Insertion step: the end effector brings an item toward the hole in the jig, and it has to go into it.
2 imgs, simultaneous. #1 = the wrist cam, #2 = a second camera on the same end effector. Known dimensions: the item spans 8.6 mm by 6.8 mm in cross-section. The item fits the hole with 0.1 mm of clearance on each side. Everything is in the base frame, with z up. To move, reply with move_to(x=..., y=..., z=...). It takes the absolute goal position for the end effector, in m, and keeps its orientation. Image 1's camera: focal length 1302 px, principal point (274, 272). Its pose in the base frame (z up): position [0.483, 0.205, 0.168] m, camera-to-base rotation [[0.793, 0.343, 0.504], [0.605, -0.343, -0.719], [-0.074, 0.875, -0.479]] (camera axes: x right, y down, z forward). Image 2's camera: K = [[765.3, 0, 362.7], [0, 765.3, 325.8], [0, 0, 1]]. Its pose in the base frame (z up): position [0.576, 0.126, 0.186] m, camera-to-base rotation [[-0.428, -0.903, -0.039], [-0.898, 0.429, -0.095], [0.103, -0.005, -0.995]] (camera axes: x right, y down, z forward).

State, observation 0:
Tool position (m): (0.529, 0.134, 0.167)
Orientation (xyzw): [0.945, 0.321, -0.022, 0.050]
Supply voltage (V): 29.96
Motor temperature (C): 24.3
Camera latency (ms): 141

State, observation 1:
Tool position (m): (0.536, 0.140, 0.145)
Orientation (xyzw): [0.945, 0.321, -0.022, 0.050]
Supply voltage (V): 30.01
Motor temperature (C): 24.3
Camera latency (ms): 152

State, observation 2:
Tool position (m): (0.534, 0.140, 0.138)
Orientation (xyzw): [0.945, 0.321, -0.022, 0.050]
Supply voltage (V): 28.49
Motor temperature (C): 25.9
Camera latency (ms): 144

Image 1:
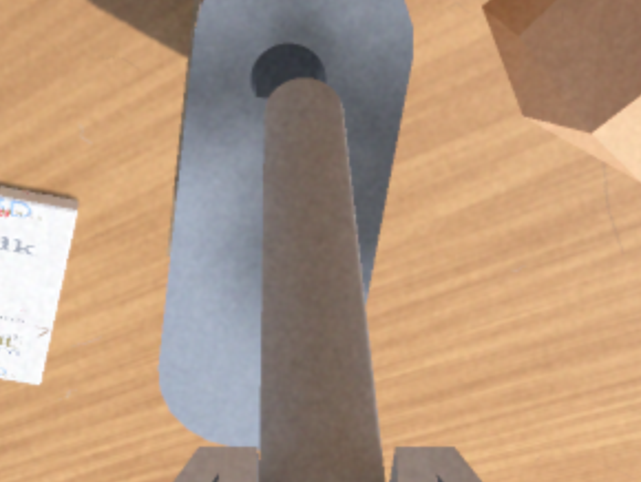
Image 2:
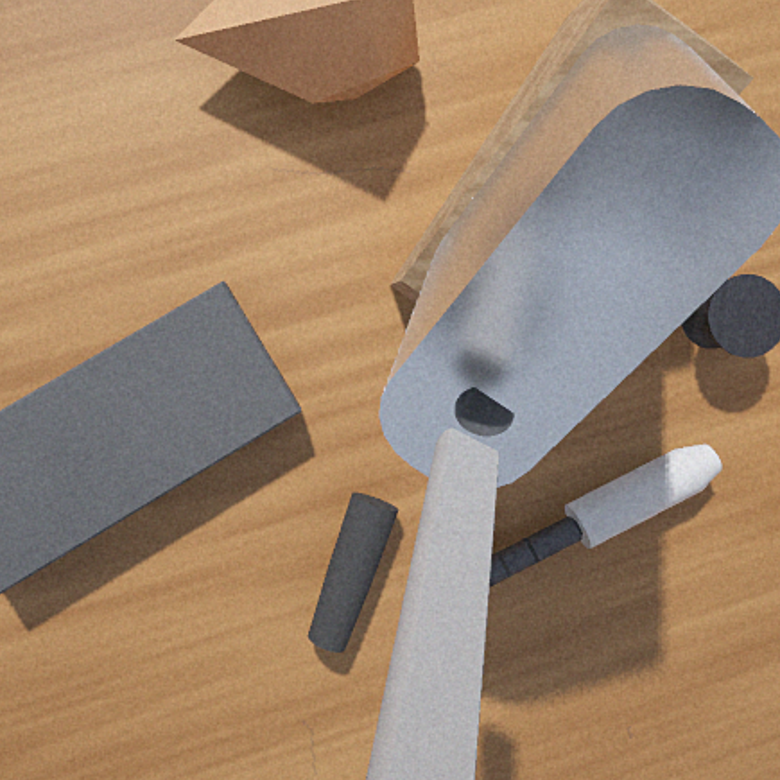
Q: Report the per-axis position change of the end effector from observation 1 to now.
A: (-0.002, 0.000, -0.007)
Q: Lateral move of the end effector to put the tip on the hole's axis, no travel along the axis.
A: move_to(x=0.533, y=0.139, z=0.138)
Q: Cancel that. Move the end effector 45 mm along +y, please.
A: move_to(x=0.534, y=0.185, z=0.138)
